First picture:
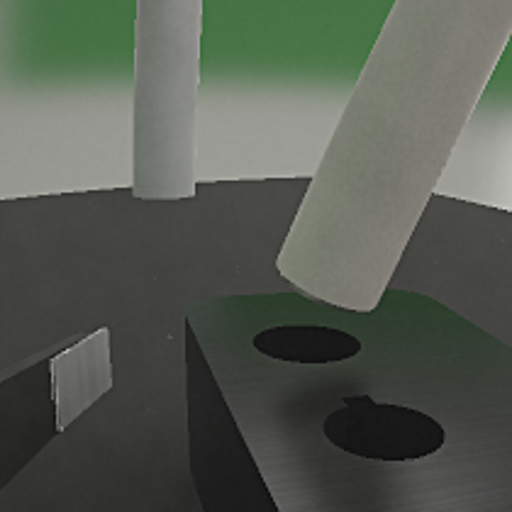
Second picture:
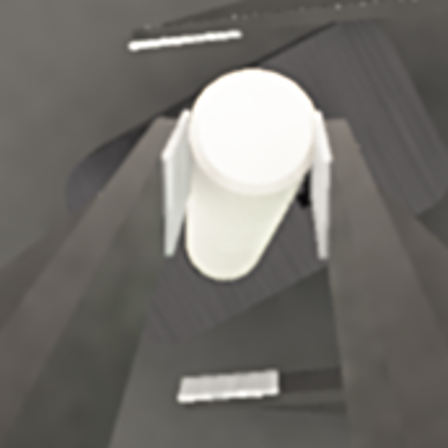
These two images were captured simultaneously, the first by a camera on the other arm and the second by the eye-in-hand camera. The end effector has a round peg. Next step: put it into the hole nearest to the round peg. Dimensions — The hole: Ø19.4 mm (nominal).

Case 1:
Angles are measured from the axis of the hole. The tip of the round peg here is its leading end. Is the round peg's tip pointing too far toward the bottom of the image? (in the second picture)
Yes
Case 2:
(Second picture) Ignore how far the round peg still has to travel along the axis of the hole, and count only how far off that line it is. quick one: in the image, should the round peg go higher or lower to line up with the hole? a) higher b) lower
b
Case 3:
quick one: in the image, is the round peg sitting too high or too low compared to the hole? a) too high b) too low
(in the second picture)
a
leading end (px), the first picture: (323, 289)
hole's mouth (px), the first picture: (306, 342)
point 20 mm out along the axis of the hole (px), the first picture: (312, 232)
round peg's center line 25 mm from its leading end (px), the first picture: (385, 158)
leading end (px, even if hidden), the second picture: (224, 243)
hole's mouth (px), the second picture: (221, 244)
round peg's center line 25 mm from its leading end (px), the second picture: (229, 225)
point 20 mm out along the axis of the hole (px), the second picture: (225, 261)
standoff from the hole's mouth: 10.2 mm
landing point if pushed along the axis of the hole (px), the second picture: (222, 235)
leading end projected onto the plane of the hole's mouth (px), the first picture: (320, 344)
